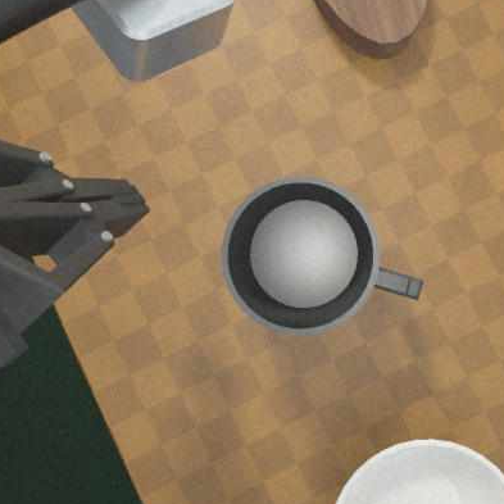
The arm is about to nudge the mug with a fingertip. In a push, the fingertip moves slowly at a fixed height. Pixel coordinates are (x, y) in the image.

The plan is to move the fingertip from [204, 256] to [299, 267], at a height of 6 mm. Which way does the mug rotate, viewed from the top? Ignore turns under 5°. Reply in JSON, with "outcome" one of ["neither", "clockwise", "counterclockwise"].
{"outcome": "counterclockwise"}
